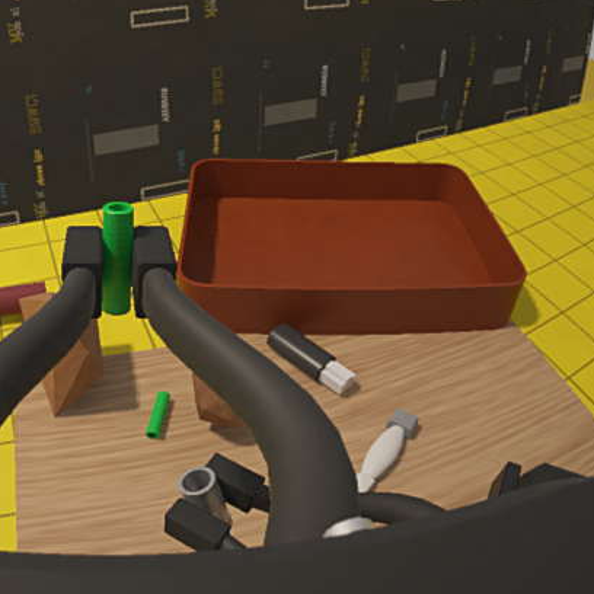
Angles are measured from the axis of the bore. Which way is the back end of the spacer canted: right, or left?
It's canted right.
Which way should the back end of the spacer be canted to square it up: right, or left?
It should be canted left.
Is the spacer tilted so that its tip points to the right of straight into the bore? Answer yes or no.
no
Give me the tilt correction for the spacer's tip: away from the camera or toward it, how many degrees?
Toward the camera, 5°
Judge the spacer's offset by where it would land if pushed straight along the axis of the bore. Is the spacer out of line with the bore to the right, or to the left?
left
